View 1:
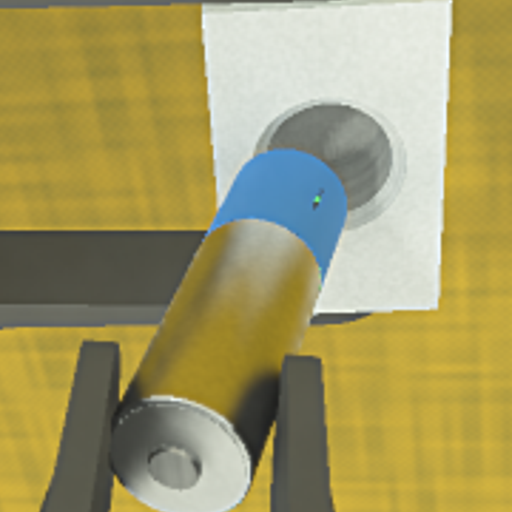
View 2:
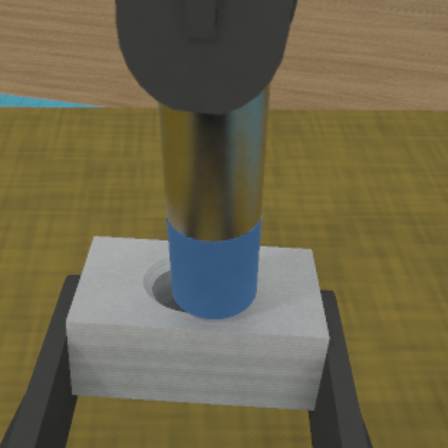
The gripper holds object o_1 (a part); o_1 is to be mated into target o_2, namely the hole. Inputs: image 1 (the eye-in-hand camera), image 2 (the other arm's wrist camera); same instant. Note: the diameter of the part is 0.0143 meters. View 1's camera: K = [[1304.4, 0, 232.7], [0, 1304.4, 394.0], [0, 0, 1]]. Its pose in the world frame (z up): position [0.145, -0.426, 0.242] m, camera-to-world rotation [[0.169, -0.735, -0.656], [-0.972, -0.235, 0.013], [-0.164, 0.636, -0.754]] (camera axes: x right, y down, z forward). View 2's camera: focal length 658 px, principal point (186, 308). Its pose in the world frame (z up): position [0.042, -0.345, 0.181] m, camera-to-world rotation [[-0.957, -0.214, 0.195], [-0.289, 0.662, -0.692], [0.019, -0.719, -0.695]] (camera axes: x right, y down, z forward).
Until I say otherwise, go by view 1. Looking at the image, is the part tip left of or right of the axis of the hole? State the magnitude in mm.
Left, 4.9 mm
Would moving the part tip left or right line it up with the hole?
Right
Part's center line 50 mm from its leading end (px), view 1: (176, 462)
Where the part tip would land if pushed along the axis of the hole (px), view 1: (289, 192)
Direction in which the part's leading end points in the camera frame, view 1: [0.24, -0.59, 0.77]
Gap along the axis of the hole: 2.1 mm
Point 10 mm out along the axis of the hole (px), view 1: (331, 212)
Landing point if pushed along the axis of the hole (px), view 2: (213, 298)
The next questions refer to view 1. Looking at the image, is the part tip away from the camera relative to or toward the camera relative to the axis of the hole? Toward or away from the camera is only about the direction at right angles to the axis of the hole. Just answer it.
Away
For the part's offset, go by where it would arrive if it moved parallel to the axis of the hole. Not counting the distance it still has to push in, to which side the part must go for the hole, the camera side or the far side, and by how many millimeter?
To the camera side, 3.2 mm.
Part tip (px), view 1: (289, 201)
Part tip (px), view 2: (214, 289)
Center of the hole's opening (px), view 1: (329, 168)
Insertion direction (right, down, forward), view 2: [-0.04, 0.81, 0.59]
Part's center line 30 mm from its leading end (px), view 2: (213, 135)
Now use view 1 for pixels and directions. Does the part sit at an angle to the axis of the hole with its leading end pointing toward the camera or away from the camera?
Away
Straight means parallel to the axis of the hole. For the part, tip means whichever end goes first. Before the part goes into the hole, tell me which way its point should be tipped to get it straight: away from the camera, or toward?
Toward
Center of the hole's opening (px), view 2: (196, 282)
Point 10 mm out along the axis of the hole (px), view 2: (198, 232)
